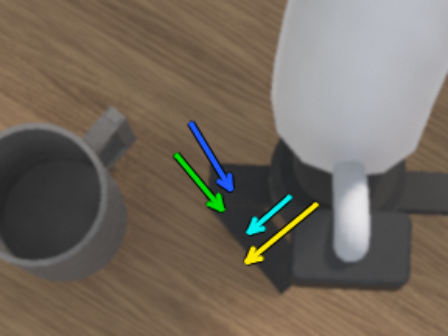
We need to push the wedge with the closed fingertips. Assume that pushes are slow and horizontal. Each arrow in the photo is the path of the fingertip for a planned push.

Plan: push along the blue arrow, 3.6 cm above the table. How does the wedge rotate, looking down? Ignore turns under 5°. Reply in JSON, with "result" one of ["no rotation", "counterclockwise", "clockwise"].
{"result": "no rotation"}
